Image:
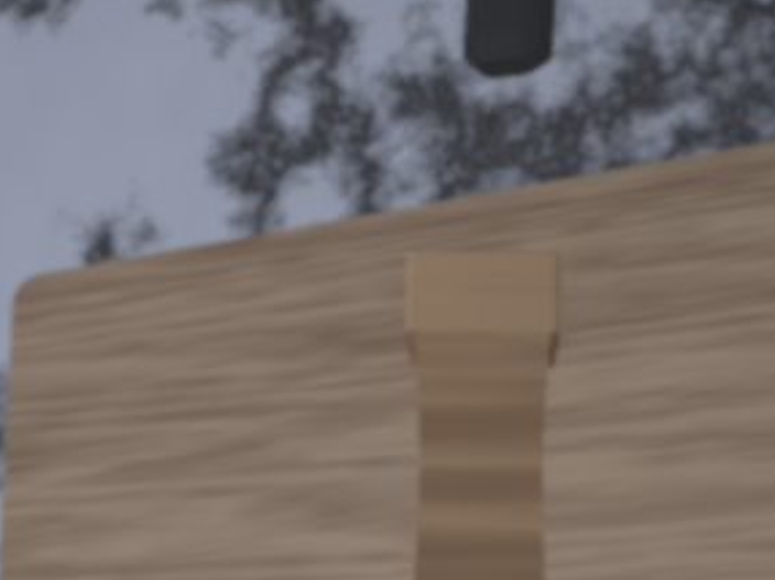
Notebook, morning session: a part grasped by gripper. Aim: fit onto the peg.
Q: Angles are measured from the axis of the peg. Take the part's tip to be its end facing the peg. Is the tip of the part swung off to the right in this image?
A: No.
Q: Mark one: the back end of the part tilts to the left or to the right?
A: right
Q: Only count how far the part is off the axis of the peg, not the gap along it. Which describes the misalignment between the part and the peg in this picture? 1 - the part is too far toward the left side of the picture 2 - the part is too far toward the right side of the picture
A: 1
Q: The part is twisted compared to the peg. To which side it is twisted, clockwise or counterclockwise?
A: Clockwise
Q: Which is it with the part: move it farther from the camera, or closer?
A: Move it farther from the camera, 2 mm.
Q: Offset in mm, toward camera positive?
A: 2 mm
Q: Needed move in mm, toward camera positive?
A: -2 mm
